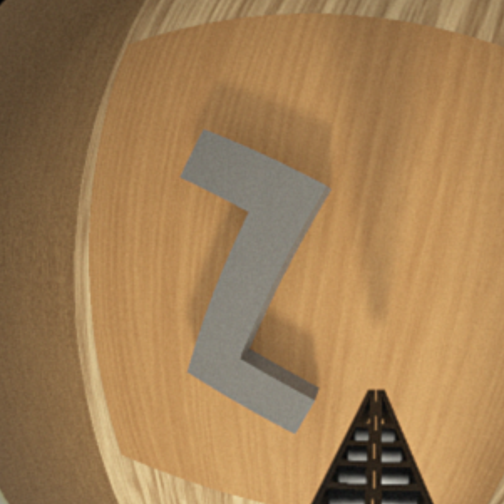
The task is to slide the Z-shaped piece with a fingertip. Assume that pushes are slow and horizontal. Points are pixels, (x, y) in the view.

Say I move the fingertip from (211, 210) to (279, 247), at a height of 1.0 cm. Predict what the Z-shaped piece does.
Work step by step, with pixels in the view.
In the view, it goes mostly right.
The center of mass is at (247, 286).
The push's line passes above the center of mass.
Pushing right, above the center of mass, turns it clockwise.
Answer: It slides, and turns clockwise by about 20° (seen from above).
